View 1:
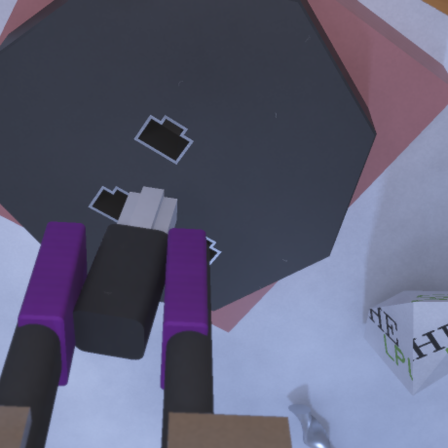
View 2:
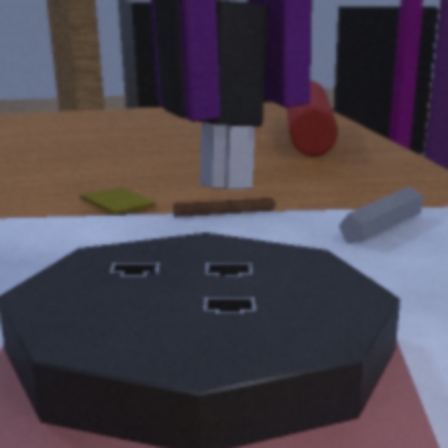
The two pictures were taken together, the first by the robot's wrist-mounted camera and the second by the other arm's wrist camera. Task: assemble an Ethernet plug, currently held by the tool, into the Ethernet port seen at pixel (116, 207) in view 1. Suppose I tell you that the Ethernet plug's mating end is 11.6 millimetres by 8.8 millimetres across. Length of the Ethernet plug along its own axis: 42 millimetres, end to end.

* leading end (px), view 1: (153, 205)
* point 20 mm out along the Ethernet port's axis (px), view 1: (106, 248)
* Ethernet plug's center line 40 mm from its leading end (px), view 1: (110, 329)
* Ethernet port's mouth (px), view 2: (228, 268)
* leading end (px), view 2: (226, 186)
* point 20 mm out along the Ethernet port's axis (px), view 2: (227, 202)
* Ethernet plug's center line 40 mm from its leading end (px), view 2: (232, 11)
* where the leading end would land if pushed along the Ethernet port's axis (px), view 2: (228, 303)
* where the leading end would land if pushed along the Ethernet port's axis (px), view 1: (164, 141)

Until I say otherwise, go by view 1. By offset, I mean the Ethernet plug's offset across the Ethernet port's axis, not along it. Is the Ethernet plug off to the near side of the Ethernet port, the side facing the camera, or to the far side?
near

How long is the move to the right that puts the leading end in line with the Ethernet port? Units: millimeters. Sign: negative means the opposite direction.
-9.6

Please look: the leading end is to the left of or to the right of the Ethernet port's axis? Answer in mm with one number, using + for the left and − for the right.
-9.6

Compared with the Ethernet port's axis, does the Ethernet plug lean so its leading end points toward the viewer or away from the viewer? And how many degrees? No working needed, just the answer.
toward, 7.0°

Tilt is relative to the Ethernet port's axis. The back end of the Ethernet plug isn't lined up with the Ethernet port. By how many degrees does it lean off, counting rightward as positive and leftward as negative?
-5.8°

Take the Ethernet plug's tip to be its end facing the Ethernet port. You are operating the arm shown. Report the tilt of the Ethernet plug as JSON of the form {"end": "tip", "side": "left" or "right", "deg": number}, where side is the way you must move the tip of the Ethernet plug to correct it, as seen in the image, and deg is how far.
{"end": "tip", "side": "left", "deg": 5.8}

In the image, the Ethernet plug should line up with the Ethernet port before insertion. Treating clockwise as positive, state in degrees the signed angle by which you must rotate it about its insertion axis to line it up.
+29.6°

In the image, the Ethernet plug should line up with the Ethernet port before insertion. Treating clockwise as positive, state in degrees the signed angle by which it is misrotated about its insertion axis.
-29.6°
